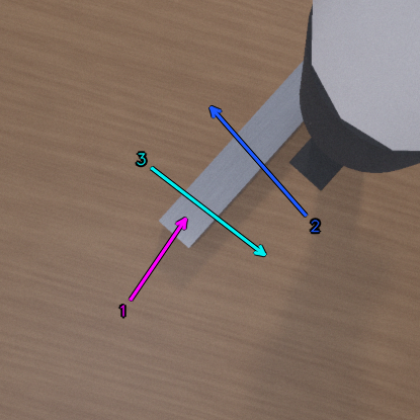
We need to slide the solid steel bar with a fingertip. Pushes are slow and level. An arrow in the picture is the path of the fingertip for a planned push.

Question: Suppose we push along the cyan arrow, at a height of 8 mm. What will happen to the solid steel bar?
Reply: It slides, and turns counterclockwise by about 45° (seen from above).
